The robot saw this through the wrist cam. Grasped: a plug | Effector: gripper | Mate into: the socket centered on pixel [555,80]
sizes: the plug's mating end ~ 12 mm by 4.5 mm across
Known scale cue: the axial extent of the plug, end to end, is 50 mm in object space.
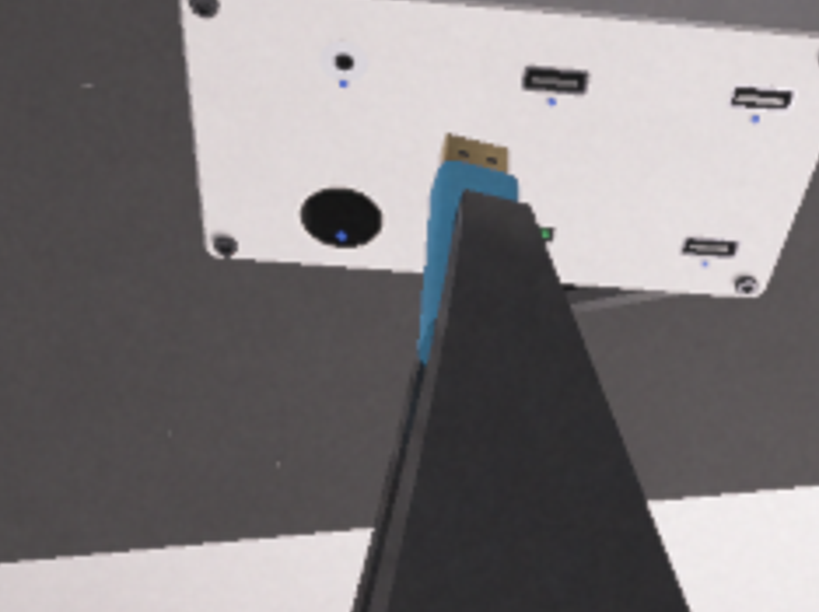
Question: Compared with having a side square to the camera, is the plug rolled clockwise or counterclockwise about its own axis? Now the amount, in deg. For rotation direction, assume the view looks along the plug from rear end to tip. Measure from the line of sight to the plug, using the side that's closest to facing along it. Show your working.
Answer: Across its tip, its midline runs from (443, 141) to (505, 156)
Square to the camera, that would run from (441, 148) to (507, 149)
So it's rolled about 16° clockwise
So: 16° clockwise
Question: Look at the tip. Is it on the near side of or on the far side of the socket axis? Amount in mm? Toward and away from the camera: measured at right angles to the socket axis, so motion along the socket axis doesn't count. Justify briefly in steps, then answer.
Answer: Tip at (474, 149), socket at (555, 80)
Gap along the axis ≈ 25.6 mm
Pushed straight in, it lands at (476, 71)
Its miss has a component of 12.2 px to the near side
Scale that way ≈ 4.03 px/mm
Offset = 12.2 / 4.03 = 3.0 mm
So: 3.0 mm to the near side
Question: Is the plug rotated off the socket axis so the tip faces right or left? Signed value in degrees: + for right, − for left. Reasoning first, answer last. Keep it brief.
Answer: Tip at (474, 149)
10 mm back along its center line: (474, 181)
If it were straight, that would be at (473, 184)
The difference has a component of 0.7 px right
At about 5.69 px/mm, that's 0.7 / 5.69 = 0.1 mm
Its rear end leans asin(0.1 / 10) = 1° that way, so its tip points left
So: -1
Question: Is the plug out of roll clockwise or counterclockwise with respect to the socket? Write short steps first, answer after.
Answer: Across its tip, its midline runs from (443, 141) to (505, 156)
Matched to the socket, that would run from (441, 146) to (506, 151)
So it's rolled about 11° clockwise
So: clockwise
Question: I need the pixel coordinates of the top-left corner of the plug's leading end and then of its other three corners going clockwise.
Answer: (446, 131), (509, 147), (501, 166), (439, 151)
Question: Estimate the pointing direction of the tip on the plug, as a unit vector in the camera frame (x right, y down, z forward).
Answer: [0.00, -0.55, 0.83]
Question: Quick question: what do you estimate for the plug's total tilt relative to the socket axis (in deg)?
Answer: 4
